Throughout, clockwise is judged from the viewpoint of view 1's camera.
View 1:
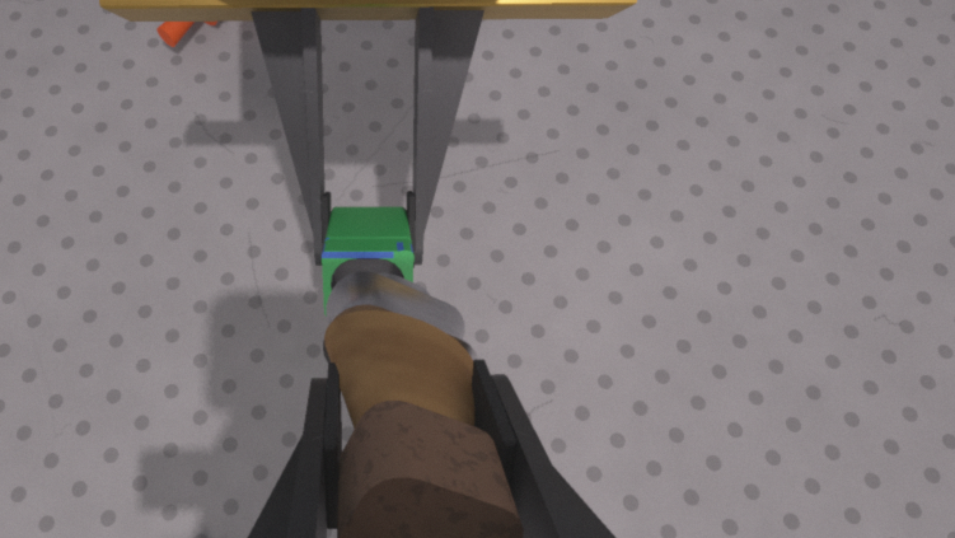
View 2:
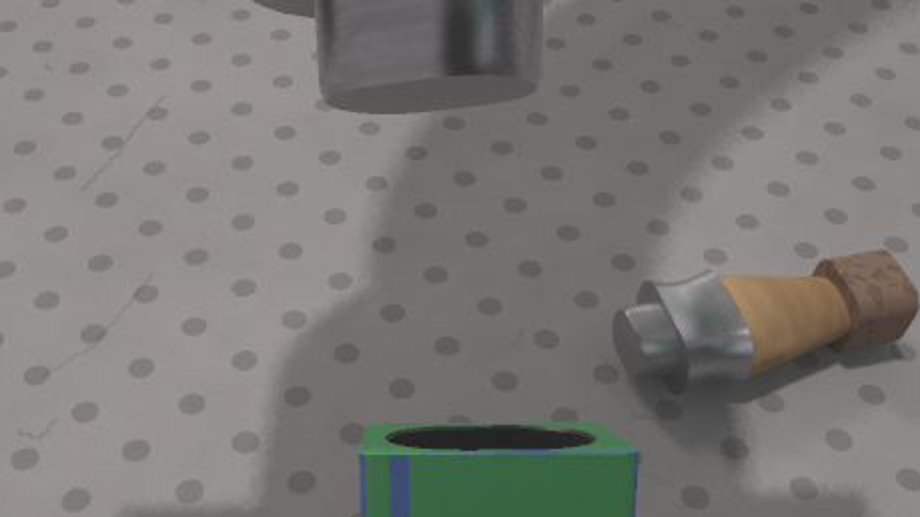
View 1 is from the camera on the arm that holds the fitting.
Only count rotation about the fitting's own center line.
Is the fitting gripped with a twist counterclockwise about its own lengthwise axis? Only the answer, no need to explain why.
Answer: No
